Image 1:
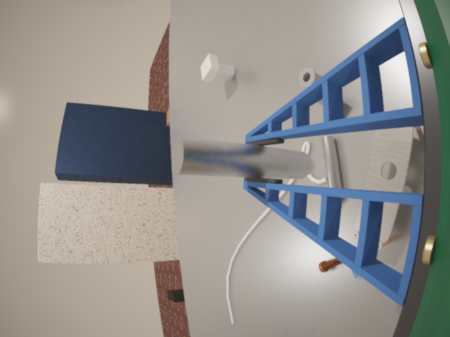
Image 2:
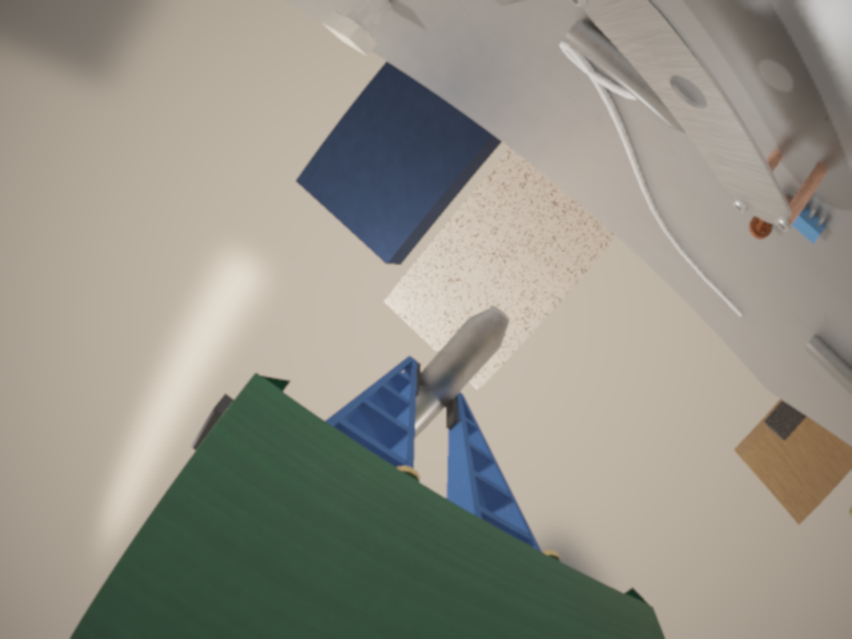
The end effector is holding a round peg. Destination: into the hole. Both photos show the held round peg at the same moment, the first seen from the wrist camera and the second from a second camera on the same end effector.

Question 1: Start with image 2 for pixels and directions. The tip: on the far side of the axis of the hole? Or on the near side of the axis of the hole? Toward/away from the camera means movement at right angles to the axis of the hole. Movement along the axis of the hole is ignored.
Far side
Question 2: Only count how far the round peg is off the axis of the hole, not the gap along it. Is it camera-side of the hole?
No.
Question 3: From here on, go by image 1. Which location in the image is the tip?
x=311, y=166
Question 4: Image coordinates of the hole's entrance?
x=388, y=170
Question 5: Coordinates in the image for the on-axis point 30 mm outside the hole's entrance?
x=372, y=168
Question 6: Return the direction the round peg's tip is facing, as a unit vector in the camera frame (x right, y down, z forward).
[0.87, 0.05, 0.48]
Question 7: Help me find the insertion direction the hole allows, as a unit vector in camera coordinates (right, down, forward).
[0.87, 0.05, 0.49]
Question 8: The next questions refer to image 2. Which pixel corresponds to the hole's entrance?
x=688, y=92
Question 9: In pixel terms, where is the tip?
x=501, y=313
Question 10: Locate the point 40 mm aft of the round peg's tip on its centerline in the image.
x=420, y=403
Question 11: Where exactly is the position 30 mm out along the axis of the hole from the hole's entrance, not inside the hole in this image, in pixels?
x=630, y=162
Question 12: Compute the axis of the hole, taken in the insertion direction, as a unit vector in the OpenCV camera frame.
[0.62, -0.73, -0.27]
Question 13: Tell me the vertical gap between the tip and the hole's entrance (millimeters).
89 mm
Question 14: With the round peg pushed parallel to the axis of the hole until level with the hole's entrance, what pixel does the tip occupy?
x=683, y=98
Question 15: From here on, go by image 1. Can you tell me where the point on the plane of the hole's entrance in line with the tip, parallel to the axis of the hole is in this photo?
x=382, y=173
